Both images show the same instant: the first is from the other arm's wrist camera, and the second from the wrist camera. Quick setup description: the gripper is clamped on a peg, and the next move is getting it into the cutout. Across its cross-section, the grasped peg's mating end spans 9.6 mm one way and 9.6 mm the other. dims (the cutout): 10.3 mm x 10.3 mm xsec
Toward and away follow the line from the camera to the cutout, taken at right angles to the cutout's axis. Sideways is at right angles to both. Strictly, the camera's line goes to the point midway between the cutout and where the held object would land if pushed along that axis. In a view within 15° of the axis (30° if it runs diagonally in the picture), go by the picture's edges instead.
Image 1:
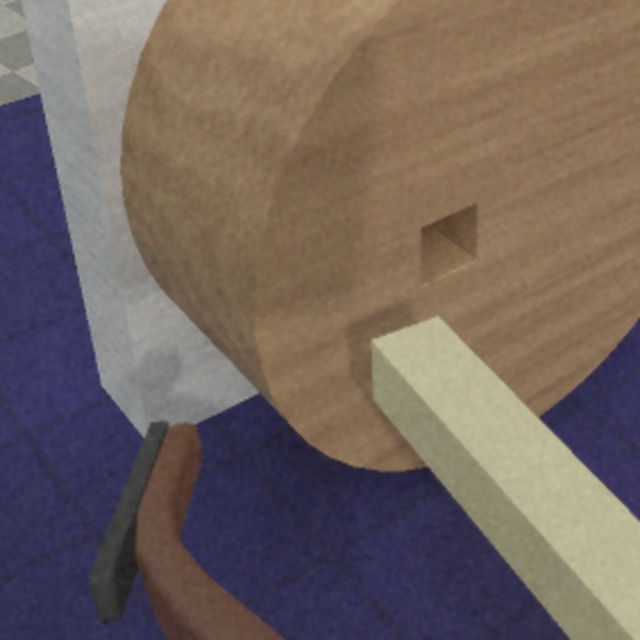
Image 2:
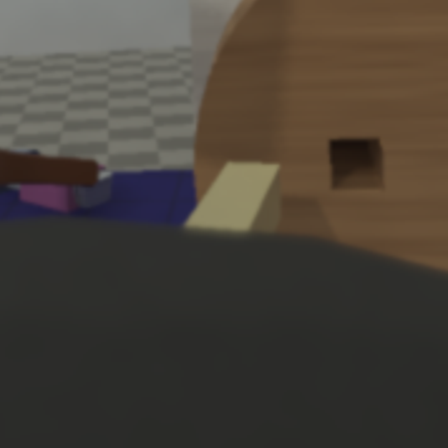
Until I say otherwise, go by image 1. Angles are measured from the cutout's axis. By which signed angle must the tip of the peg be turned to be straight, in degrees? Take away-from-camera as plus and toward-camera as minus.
-6°
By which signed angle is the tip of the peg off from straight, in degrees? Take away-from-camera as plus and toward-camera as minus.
+6°
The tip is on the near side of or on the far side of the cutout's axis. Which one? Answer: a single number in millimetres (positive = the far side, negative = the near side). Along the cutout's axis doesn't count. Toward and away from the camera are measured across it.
-13
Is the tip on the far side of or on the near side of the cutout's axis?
Near side
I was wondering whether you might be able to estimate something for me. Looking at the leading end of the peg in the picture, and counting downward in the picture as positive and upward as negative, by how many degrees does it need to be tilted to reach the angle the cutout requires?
+4°
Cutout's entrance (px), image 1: x=449, y=244
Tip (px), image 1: x=404, y=356
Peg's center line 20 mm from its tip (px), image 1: x=488, y=450
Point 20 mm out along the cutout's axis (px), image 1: x=541, y=313
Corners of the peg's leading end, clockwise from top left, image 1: x=370, y=338, x=436, y=315, x=437, y=373, x=372, y=398
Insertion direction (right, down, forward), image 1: [-0.63, -0.44, 0.64]
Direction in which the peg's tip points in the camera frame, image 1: [-0.53, -0.44, 0.72]
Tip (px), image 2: x=254, y=189
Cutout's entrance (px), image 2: x=356, y=165
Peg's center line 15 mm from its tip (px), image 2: x=241, y=213
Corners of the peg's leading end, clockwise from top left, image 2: x=228, y=162, x=279, y=164, x=280, y=217, x=229, y=214
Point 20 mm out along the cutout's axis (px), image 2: x=366, y=197
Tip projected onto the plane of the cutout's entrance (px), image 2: x=255, y=164
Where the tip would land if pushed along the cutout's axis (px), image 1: x=334, y=295
